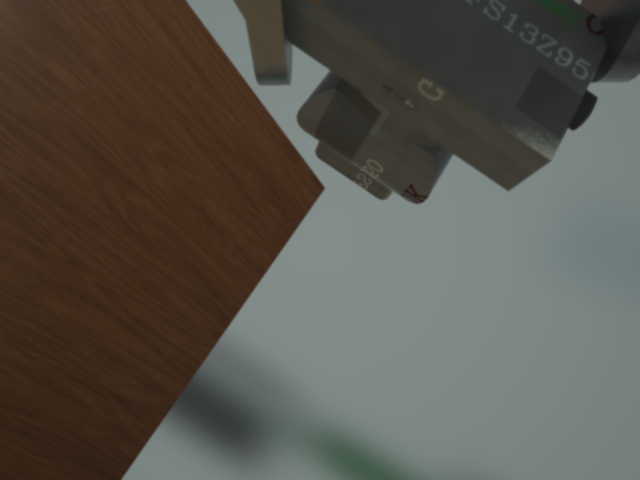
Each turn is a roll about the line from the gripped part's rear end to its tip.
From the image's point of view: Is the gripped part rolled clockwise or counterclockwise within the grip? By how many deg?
Clockwise, 31.8°

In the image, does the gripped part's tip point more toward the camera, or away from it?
Away
